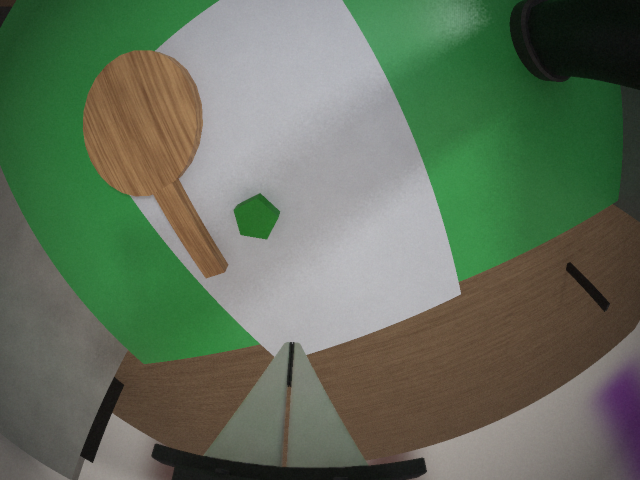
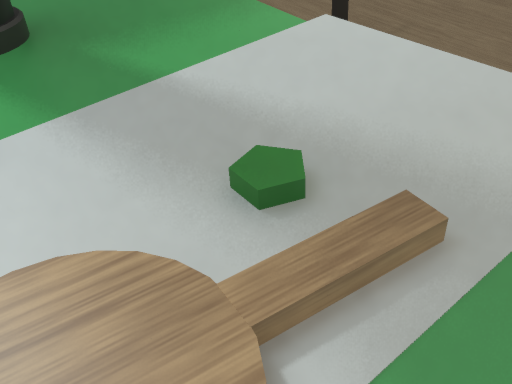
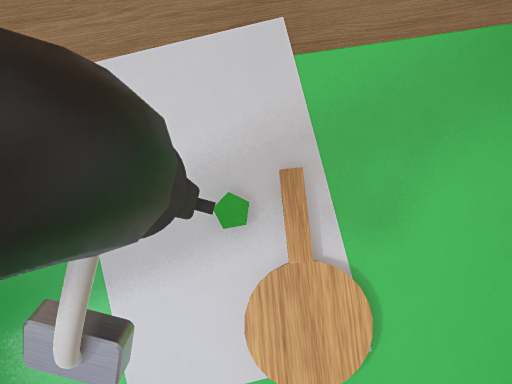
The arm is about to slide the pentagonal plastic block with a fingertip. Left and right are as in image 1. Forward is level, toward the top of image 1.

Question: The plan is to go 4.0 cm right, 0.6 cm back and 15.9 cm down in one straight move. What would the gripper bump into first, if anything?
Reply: The table
